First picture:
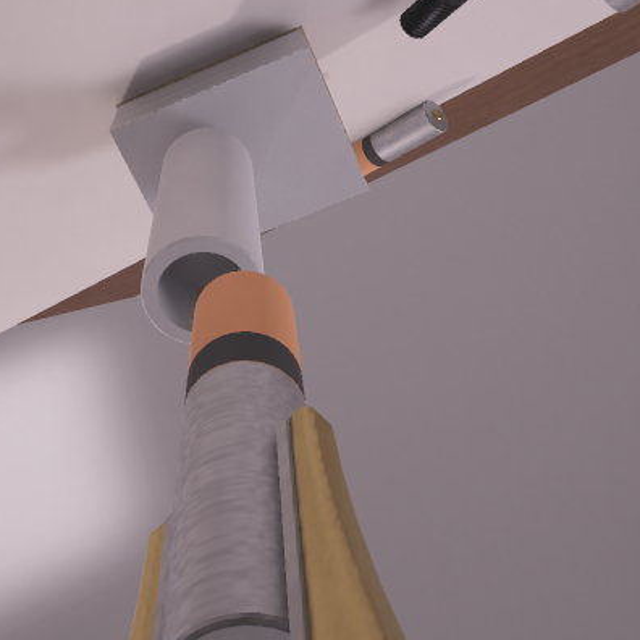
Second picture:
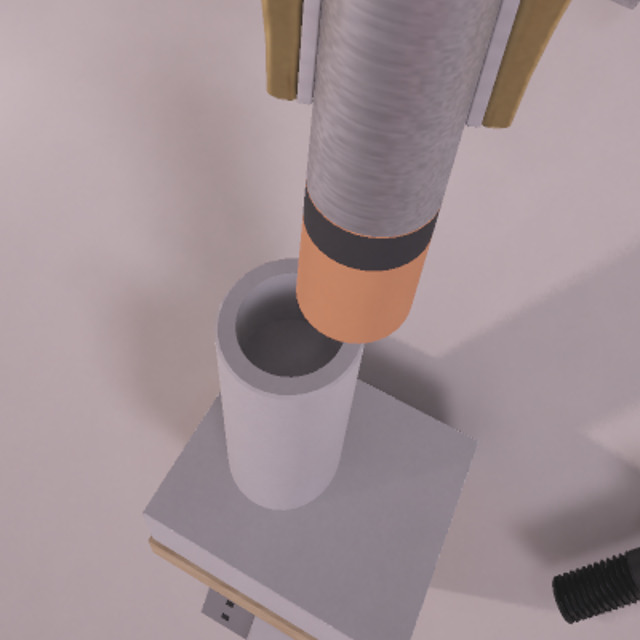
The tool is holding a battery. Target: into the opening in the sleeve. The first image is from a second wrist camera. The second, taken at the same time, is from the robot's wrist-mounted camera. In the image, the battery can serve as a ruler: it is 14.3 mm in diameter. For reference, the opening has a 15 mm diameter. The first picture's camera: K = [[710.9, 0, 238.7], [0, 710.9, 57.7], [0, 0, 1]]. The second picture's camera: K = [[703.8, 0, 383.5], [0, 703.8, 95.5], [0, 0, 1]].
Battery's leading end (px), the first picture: (244, 314)
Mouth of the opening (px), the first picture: (203, 293)
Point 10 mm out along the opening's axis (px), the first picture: (201, 332)
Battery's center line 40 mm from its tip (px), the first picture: (247, 571)
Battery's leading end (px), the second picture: (354, 290)
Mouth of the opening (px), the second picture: (291, 322)
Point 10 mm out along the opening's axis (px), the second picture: (293, 284)
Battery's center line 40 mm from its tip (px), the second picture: (404, 28)
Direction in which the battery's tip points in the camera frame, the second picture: [-0.13, 0.74, 0.66]
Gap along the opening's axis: 1.21 cm
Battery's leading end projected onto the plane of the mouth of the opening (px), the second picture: (346, 336)
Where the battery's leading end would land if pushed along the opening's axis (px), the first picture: (241, 267)
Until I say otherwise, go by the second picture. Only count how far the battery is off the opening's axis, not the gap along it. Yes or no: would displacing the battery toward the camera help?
No
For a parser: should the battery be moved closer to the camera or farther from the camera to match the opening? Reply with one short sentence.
It should be moved farther from the camera.
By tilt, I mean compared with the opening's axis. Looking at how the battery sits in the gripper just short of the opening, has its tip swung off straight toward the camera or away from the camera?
Its tip has swung 3° toward the camera.
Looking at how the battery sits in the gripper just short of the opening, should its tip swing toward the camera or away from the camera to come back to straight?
Its tip should swing 3° away from the camera.
